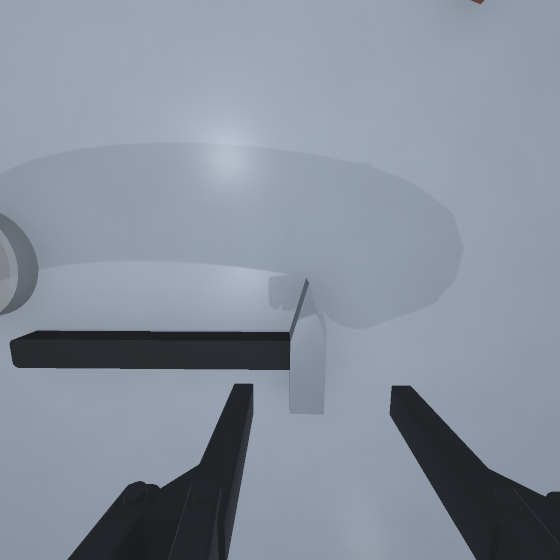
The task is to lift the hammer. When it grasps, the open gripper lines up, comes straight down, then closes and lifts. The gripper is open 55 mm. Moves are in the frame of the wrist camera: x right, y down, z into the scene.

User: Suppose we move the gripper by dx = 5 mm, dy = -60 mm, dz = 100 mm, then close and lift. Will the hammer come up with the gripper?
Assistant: No

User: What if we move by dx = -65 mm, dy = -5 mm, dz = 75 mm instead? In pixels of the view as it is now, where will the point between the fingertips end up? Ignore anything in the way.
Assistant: [210, 343]

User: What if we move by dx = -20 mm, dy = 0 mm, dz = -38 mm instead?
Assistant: [265, 465]

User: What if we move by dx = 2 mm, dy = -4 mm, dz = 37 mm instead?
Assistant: [315, 361]

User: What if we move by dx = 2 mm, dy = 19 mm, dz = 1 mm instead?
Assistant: [325, 445]

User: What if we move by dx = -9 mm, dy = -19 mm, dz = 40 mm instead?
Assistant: [293, 333]

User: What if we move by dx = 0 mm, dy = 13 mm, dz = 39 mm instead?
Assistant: [310, 391]

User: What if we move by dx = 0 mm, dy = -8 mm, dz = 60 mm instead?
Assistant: [306, 344]

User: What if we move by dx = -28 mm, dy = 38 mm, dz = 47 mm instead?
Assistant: [261, 429]
